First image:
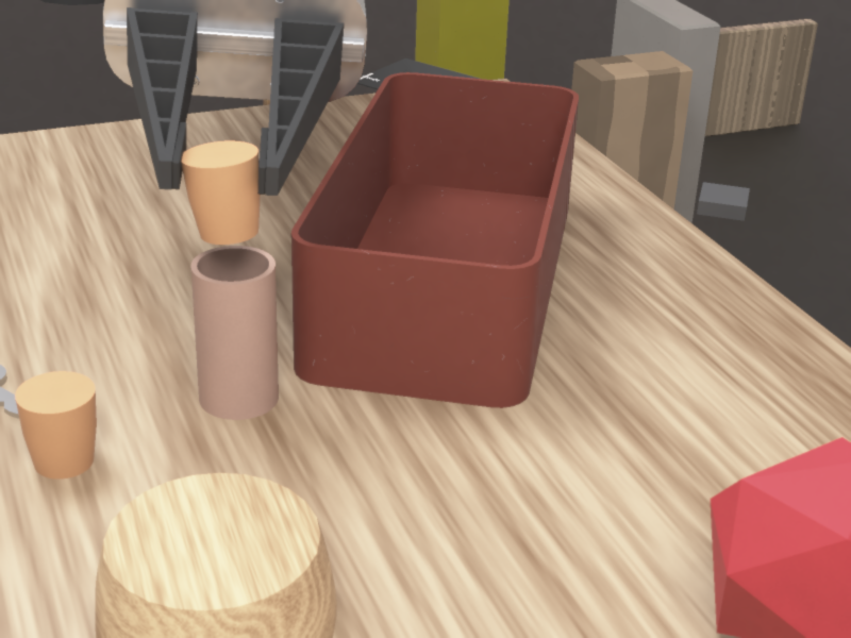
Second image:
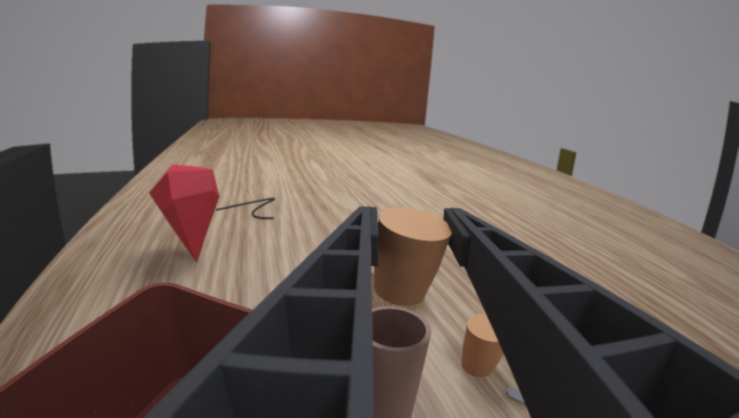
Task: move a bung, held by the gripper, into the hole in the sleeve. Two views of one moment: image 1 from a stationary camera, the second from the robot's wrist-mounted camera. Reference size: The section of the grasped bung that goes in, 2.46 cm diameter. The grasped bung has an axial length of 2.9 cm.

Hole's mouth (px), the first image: (233, 264)
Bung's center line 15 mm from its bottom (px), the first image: (224, 192)
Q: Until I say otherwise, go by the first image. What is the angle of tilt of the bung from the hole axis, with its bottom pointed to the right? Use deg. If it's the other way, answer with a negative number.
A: 5
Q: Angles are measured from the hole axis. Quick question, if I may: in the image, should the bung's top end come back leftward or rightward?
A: It should come back 5° rightward.
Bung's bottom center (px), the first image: (229, 232)
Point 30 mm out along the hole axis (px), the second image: (403, 259)
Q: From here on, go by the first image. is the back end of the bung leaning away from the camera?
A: yes
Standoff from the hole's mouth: 14.7 mm
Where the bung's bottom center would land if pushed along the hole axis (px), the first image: (231, 270)
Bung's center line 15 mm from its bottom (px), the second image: (407, 256)
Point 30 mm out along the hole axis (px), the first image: (229, 186)
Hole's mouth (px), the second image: (394, 326)
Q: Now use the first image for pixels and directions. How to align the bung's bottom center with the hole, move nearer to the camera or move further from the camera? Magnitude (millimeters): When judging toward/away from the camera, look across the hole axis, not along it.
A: 4.4 mm further
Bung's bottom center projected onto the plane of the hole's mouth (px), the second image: (394, 320)
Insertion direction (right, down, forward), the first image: [-0.03, 0.87, 0.50]
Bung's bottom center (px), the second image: (399, 289)
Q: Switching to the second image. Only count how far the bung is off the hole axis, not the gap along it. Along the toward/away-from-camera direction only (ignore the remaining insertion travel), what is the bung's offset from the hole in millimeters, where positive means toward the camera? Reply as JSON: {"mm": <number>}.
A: {"mm": -4.4}
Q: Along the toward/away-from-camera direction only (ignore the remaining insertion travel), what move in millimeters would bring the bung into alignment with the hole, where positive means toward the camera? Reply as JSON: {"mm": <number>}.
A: {"mm": 4.4}
